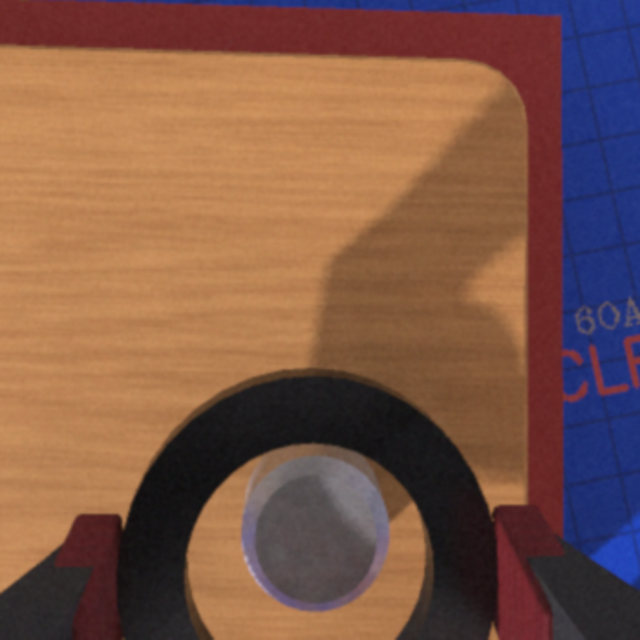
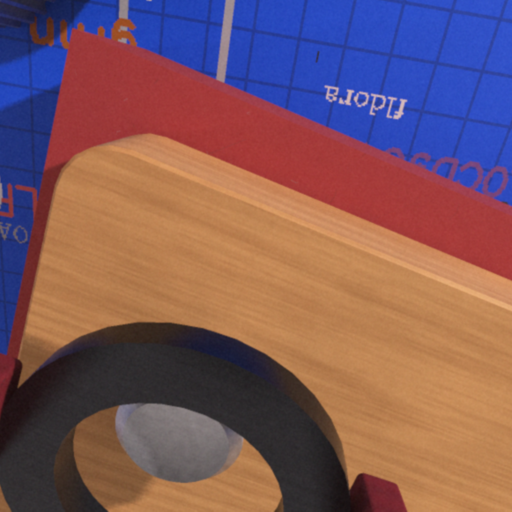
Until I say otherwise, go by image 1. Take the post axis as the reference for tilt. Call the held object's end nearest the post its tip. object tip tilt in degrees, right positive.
-2

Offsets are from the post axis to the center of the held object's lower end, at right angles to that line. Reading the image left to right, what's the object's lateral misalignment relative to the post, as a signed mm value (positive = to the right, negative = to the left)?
-1 mm
